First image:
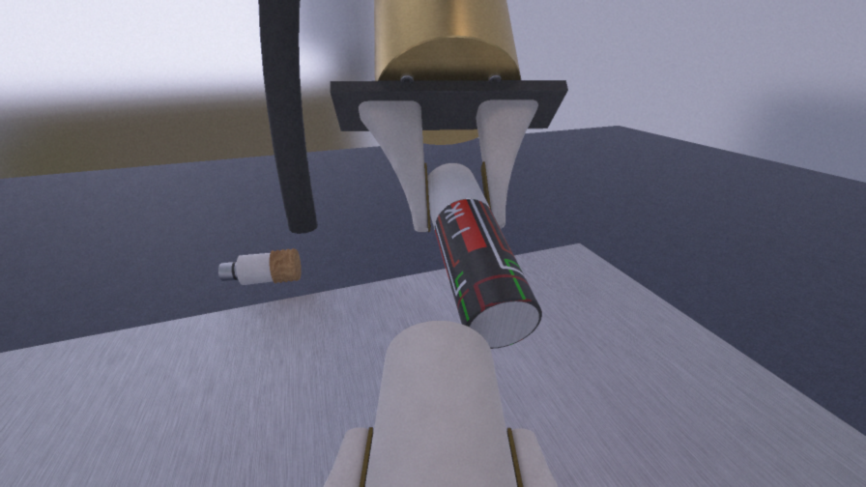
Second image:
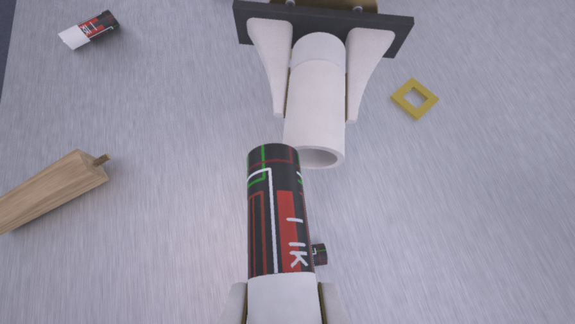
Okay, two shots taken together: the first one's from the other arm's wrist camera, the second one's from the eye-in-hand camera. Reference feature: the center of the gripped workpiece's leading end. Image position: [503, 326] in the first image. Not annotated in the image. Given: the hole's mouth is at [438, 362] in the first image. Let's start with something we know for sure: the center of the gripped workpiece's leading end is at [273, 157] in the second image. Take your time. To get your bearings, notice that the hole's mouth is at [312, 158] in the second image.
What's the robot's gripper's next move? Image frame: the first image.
Tilt the gripped workpiece's tail end 8 deg to the right and 13 deg further from the camera, pivoting on its tip. Shift the gripped workpiece 17.9 mm to the left and 5.7 mm further from the camera. Then slide it straight in.
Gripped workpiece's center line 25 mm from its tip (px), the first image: [478, 261]
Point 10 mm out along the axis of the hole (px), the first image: [438, 335]
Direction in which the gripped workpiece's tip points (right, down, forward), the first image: [0.17, 0.65, -0.74]
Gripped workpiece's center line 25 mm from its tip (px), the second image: [277, 217]
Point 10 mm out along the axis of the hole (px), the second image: [311, 180]
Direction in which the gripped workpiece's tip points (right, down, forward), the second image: [-0.09, -0.85, 0.51]
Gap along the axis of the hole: 4.6 mm
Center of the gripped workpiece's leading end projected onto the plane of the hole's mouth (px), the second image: [274, 147]
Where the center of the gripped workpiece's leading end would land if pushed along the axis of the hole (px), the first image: [506, 338]
